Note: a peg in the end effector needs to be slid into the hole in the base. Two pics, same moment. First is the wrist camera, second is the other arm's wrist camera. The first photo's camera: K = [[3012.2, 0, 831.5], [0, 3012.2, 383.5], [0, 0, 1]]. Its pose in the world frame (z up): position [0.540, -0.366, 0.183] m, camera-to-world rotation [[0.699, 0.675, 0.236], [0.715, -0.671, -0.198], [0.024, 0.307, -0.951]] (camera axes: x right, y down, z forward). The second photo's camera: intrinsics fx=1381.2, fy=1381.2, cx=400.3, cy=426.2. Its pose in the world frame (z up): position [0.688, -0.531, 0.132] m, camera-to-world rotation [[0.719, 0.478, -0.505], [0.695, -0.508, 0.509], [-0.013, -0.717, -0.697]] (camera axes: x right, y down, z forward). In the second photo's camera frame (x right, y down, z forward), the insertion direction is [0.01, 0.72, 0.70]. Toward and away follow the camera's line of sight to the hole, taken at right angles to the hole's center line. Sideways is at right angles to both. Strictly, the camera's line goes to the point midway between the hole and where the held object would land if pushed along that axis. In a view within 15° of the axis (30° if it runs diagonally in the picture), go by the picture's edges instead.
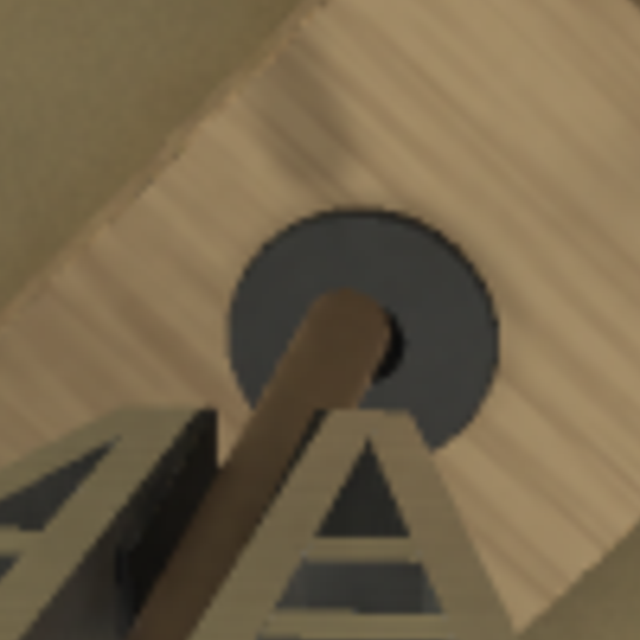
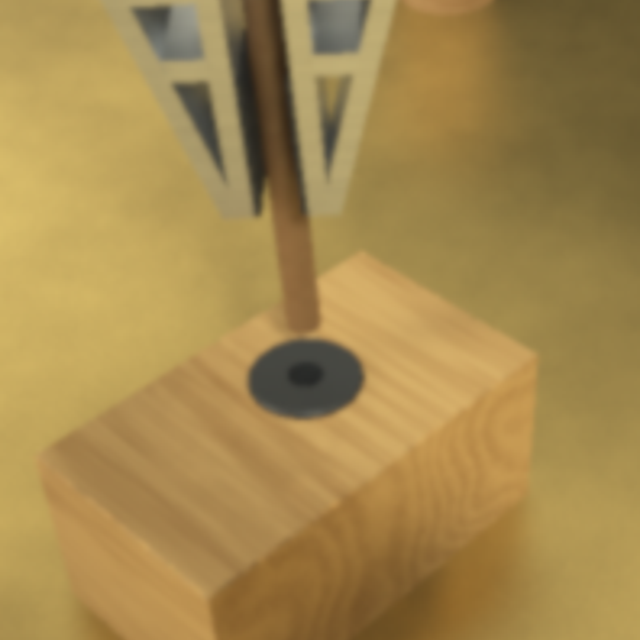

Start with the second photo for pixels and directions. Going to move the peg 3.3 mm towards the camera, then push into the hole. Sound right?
Yes. It's already straight, so go ahead.
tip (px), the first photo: (347, 329)
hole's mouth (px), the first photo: (362, 343)
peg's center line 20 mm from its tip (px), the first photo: (292, 437)
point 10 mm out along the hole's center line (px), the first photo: (342, 389)
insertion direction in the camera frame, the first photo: [-0.02, -0.31, 0.95]
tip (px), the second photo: (304, 322)
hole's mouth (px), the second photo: (305, 374)
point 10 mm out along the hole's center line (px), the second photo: (301, 325)
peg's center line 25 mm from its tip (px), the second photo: (287, 189)
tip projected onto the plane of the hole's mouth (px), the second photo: (307, 360)
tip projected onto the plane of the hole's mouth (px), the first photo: (361, 296)
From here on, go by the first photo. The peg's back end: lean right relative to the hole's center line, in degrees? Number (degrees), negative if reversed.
-1
